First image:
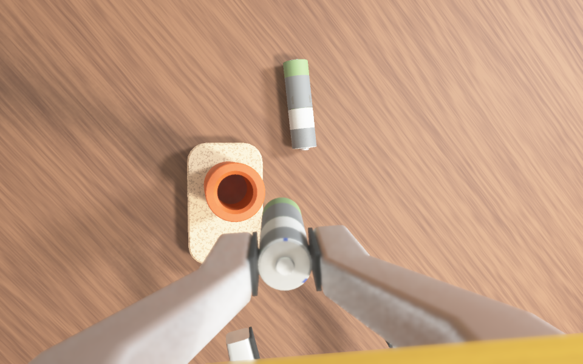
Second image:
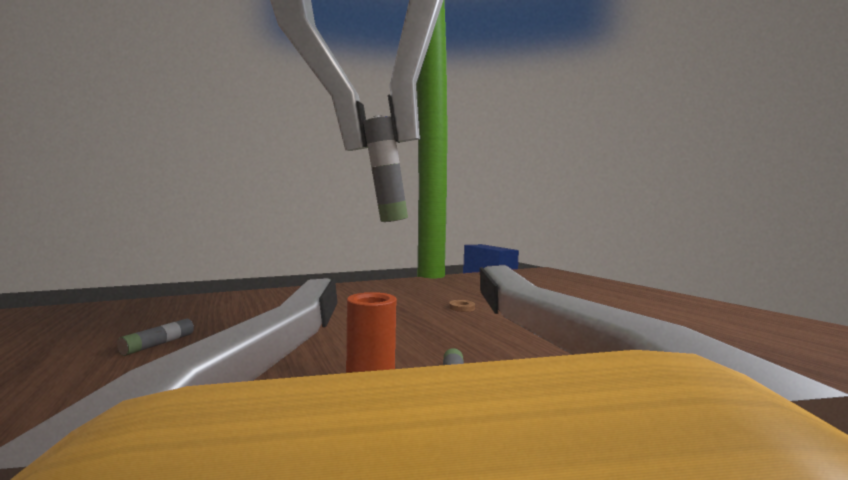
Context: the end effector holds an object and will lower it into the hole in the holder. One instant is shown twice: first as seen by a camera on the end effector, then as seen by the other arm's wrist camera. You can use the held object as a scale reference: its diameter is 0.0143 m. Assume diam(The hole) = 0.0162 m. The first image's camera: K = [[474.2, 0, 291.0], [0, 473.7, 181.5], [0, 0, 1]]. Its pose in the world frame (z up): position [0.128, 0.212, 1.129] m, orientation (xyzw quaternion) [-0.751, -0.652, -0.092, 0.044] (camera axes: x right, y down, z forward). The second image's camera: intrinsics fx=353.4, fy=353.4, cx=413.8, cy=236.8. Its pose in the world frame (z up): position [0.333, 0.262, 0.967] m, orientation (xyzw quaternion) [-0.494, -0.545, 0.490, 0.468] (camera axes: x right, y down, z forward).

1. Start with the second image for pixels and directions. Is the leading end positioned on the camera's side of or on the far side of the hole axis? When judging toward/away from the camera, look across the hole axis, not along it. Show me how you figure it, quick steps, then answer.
Leading end at (394, 219), hole at (371, 298)
Gap along the axis ≈ 43.1 mm
Pushed straight in, it lands at (392, 302)
Its miss has a component of 4.5 px towards the camera
Scale that way ≈ 0.49 px/mm
Offset = 4.5 / 0.49 = 9.2 mm
Answer: camera's side

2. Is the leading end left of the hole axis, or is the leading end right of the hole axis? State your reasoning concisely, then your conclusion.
Leading end at (394, 219), hole at (371, 298)
Gap along the axis ≈ 43.1 mm
Pushed straight in, it lands at (392, 302)
Its miss has a component of 20.7 px right
Scale that way ≈ 1.89 px/mm
Offset = 20.7 / 1.89 = 11.0 mm
Answer: right

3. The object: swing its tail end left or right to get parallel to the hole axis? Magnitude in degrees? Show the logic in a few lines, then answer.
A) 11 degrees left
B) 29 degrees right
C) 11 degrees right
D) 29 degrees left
Leading end at (394, 219)
50 mm back along its center line: (377, 118)
If it were straight, that would be at (396, 119)
The difference has a component of 18.8 px left
At about 2.04 px/mm, that's 18.8 / 2.04 = 9.2 mm
Its tail end leans asin(9.2 / 50) = 11° that way, so its leading end points right
Answer: C

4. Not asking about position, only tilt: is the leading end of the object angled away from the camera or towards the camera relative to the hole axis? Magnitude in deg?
4 degrees away
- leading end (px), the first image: (281, 216)
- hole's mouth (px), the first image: (235, 192)
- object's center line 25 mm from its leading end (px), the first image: (283, 236)
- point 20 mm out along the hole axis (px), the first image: (239, 196)
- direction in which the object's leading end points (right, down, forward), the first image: [-0.04, -0.18, 0.98]
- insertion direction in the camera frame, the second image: [-0.03, 1.00, 0.08]
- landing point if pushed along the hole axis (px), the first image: (264, 204)
